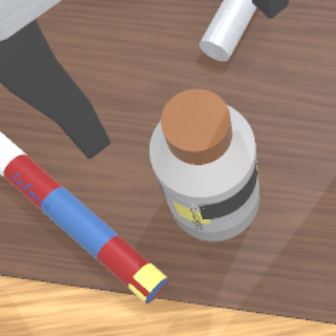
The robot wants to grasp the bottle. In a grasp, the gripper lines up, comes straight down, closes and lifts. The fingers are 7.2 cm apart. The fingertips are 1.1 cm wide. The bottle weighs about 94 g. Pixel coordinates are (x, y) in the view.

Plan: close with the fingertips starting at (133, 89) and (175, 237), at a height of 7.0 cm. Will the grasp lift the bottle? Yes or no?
No
